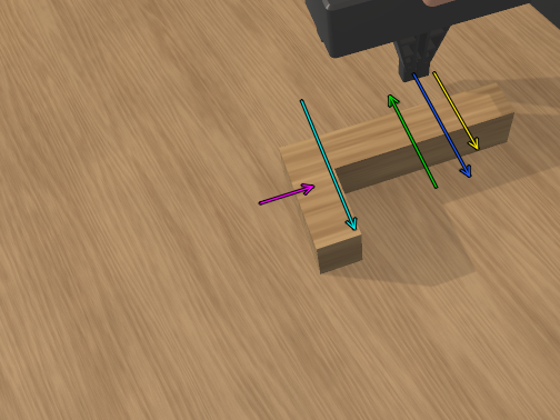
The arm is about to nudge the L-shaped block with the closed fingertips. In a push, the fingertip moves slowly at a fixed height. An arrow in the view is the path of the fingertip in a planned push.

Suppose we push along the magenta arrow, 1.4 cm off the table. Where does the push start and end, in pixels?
From (260, 203) to (312, 186)

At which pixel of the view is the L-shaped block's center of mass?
(381, 162)

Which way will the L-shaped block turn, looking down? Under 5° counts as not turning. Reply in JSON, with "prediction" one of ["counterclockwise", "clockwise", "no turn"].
{"prediction": "no turn"}
